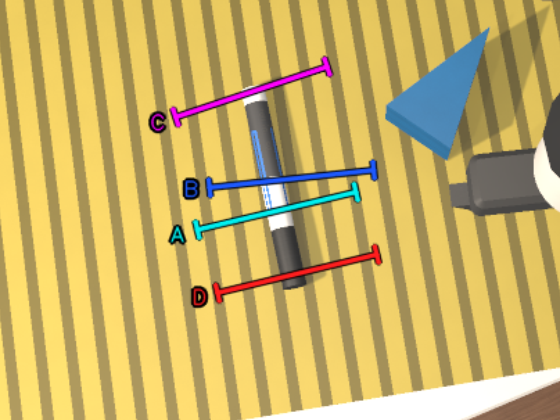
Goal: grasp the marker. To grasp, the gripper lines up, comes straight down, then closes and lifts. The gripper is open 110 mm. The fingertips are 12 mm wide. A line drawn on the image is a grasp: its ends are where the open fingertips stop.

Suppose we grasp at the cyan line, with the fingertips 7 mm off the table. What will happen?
It's held firmly, and lifts cleanly.
